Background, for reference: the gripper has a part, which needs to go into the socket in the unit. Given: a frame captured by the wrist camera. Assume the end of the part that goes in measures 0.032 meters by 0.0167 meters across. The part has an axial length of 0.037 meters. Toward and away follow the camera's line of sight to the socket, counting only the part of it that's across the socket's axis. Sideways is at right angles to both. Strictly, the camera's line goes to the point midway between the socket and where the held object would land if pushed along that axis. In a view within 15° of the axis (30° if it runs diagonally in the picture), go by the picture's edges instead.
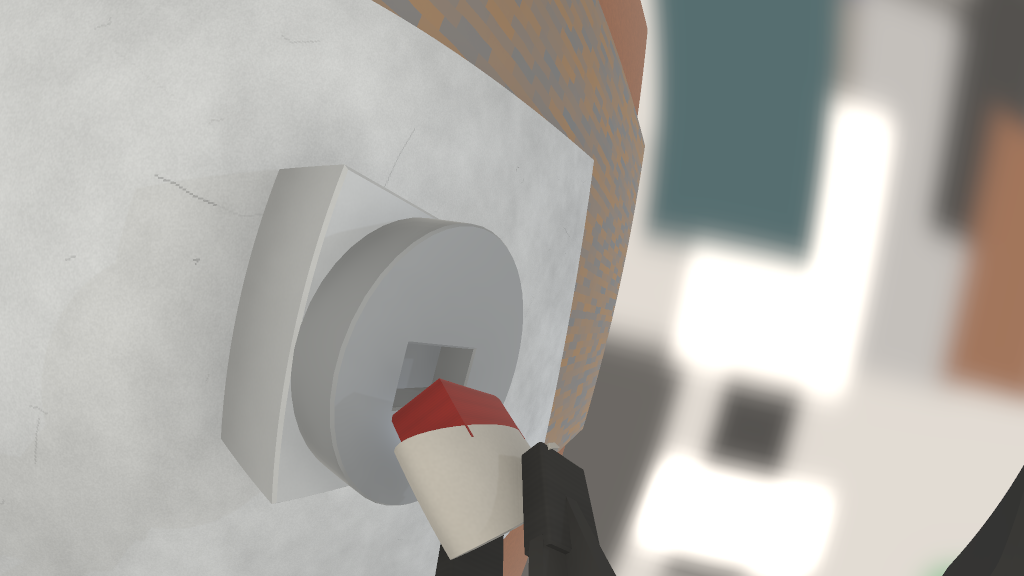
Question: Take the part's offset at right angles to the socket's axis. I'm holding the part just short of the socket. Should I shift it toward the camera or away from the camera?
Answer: I should shift it away from the camera.

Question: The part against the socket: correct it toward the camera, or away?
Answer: away

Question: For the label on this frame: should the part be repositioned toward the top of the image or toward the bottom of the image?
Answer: Top

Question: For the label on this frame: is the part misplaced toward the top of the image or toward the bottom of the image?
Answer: Bottom

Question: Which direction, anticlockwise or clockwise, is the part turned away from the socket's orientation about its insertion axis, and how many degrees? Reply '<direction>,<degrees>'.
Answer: clockwise,11.0

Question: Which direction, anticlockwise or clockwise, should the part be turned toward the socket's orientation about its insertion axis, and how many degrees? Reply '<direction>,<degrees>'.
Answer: anticlockwise,11.0

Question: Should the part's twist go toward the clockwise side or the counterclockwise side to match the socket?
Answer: counterclockwise

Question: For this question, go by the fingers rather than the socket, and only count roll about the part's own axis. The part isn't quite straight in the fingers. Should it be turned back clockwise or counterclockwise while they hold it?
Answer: It should be turned back counterclockwise, 11.0 degrees.

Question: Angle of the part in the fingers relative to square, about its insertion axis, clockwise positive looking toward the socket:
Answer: +11.0°

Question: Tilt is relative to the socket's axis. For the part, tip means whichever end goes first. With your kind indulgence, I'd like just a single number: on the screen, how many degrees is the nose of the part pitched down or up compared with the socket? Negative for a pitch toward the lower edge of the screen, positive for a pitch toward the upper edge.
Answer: +34.7°

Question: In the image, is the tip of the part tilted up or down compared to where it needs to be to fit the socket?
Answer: up
